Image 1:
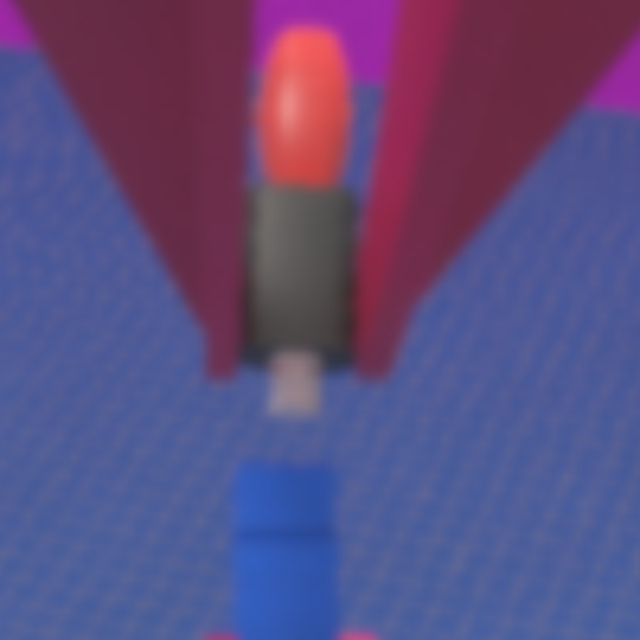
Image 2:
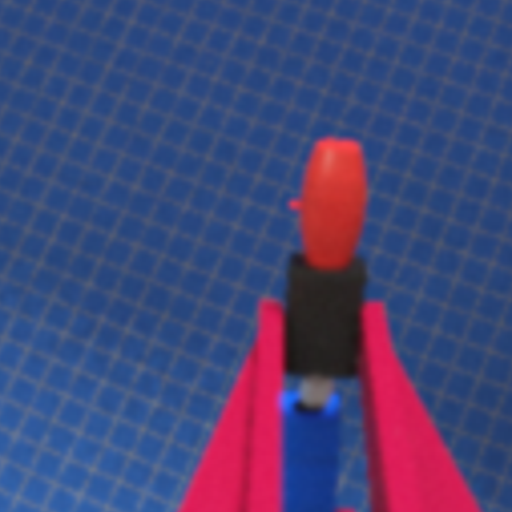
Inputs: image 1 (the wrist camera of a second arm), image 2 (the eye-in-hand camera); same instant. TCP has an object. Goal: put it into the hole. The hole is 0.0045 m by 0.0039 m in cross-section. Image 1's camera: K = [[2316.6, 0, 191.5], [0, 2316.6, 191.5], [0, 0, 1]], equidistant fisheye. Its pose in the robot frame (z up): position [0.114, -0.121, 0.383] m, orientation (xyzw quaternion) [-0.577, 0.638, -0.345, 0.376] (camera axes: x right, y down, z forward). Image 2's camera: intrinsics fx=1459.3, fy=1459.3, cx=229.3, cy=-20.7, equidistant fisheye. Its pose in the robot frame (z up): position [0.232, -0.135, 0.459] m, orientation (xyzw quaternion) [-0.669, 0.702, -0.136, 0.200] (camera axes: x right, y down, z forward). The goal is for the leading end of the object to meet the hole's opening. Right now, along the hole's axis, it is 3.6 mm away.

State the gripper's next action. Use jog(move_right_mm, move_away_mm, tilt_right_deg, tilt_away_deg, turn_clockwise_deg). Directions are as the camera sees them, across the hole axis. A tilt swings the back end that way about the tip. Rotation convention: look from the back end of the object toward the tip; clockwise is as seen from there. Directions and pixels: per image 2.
jog(-0.8, 4.9, -3, -2, 0)
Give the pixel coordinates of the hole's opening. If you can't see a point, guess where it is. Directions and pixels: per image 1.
(284, 473)
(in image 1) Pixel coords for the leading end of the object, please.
(294, 413)
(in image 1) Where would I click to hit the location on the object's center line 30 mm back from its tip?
(305, 76)
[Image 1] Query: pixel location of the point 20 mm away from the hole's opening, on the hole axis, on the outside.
(281, 243)
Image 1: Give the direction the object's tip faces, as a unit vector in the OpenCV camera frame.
[-0.05, 0.92, -0.39]
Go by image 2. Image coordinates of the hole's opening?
(308, 405)
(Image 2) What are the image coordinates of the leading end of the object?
(315, 399)
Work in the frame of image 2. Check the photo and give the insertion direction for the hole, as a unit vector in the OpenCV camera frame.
[-0.01, 0.98, 0.21]
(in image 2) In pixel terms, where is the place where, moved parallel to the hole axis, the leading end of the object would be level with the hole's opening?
(314, 424)
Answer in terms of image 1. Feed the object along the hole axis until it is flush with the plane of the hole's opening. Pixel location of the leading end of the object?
(294, 457)
